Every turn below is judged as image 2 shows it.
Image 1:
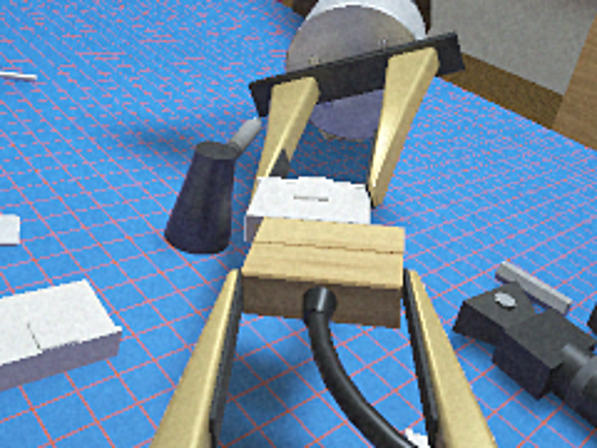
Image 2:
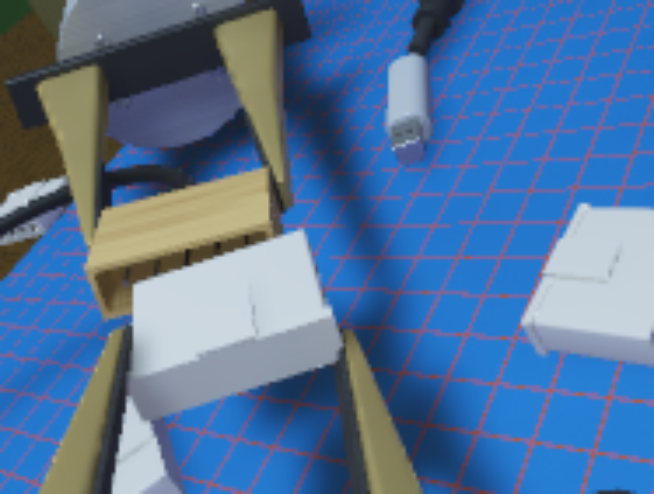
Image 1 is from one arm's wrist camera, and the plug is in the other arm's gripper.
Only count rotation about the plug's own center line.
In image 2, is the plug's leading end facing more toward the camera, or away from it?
away
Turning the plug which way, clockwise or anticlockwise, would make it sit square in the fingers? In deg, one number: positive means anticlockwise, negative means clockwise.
-19
